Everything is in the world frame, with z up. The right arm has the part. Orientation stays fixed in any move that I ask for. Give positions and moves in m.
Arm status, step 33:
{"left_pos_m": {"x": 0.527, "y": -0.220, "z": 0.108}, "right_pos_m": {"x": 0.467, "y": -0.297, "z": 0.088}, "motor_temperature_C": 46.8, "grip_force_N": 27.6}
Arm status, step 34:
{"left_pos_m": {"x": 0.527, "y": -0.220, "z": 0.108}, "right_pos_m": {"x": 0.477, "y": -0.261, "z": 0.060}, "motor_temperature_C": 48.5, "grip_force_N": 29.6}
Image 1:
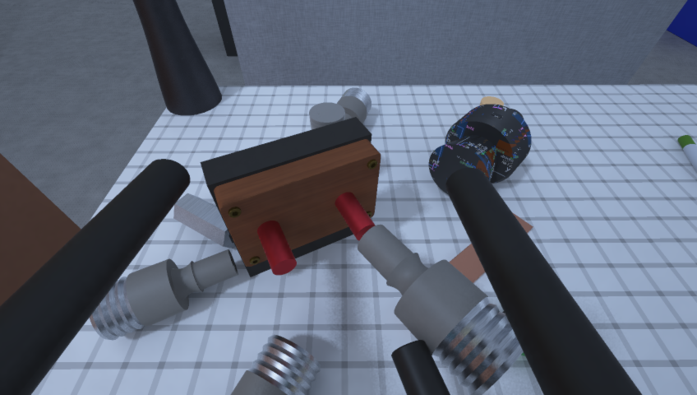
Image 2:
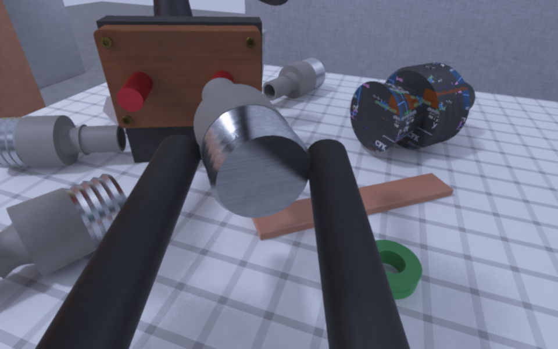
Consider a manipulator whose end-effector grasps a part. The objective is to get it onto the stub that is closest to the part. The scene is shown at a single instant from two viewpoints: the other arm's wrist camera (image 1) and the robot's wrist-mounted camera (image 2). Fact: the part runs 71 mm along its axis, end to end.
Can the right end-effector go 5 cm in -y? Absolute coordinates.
{"x": 0.477, "y": -0.311, "z": 0.060}
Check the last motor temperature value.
48.5 C
